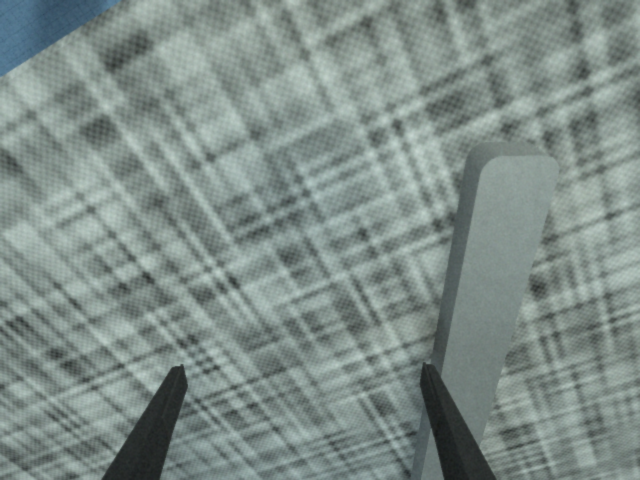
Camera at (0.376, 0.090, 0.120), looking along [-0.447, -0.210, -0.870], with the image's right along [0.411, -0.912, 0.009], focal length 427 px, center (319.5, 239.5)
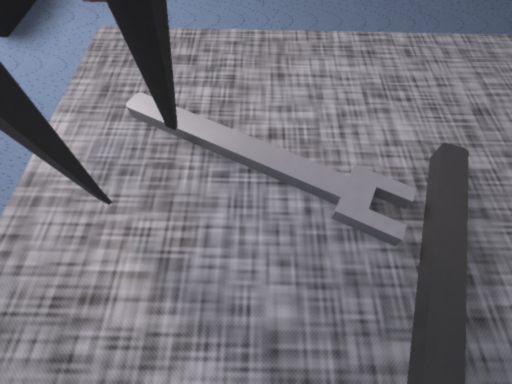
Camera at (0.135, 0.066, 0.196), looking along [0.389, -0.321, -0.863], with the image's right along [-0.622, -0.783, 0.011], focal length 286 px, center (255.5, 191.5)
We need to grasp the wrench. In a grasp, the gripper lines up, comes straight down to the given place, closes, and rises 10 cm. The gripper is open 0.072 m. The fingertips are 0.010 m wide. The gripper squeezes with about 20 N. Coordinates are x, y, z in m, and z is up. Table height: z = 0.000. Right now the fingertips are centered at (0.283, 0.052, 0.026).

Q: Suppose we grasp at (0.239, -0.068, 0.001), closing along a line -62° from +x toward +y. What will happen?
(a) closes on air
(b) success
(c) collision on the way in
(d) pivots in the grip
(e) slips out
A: c
